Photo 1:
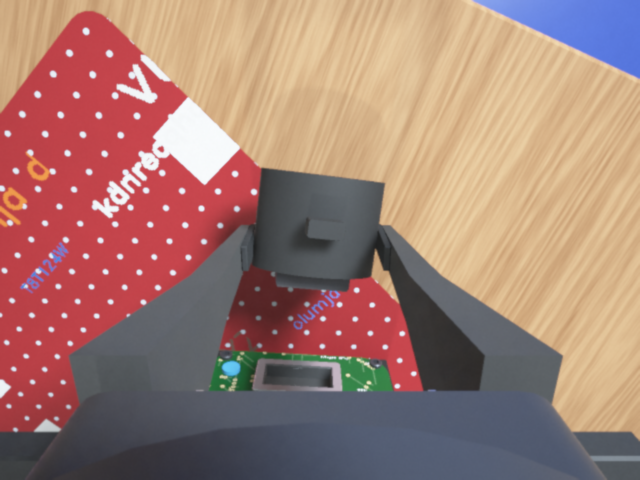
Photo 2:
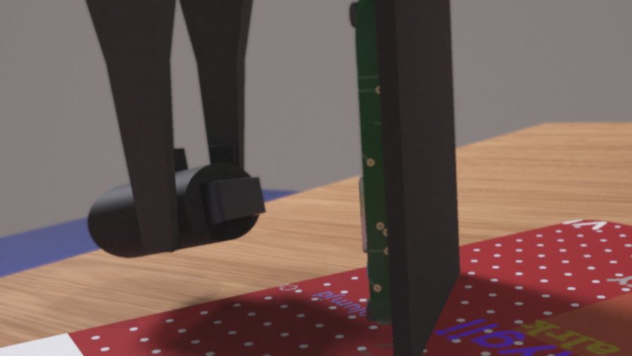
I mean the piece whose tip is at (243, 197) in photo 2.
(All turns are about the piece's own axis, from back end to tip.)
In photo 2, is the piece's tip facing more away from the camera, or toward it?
toward

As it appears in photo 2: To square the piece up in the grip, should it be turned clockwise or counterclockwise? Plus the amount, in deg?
7.7° counterclockwise

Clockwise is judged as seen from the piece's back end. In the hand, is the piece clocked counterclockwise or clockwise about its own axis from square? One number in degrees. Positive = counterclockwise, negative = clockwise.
7.7
